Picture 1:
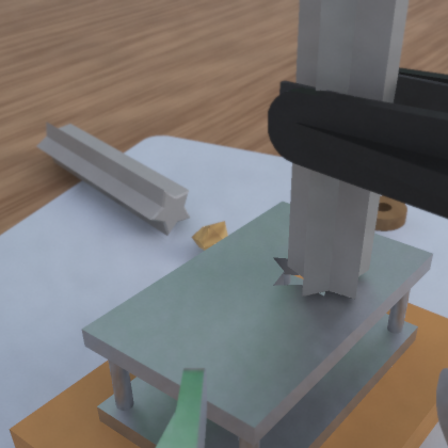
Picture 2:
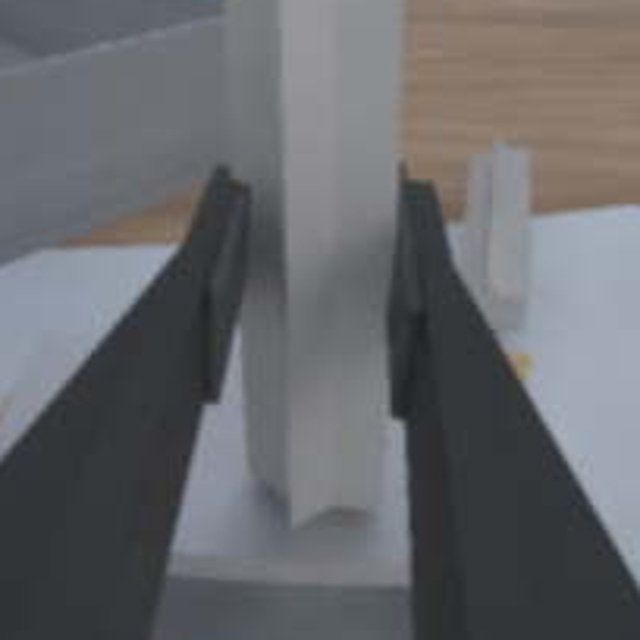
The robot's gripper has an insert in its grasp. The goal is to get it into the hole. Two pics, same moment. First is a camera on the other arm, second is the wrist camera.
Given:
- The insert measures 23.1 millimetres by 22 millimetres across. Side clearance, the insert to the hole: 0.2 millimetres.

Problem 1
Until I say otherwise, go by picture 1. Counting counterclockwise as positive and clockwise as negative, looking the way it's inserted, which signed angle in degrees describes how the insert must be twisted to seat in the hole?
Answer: -15°
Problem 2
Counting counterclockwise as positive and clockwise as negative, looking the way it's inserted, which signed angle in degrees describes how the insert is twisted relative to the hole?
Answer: 15°
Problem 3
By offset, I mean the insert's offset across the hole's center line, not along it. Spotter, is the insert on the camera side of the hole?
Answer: Yes
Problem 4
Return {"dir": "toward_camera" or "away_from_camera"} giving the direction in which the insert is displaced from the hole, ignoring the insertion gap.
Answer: {"dir": "toward_camera"}
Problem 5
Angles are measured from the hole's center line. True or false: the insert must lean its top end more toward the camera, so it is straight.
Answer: False
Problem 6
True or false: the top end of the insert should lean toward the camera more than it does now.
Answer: False
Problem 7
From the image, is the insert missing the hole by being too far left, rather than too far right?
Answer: No
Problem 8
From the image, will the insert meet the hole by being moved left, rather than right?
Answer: Yes
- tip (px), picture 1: [328, 278]
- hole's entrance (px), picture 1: [308, 271]
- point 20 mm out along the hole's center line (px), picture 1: [312, 209]
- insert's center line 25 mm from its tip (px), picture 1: [335, 199]
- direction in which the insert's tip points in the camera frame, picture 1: [0.01, 0.76, 0.65]
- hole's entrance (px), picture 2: [322, 457]
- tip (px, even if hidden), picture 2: [321, 481]
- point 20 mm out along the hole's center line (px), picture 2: [328, 367]
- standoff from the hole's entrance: 0.6 mm
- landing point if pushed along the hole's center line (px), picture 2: [321, 484]
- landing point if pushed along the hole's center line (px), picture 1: [327, 280]
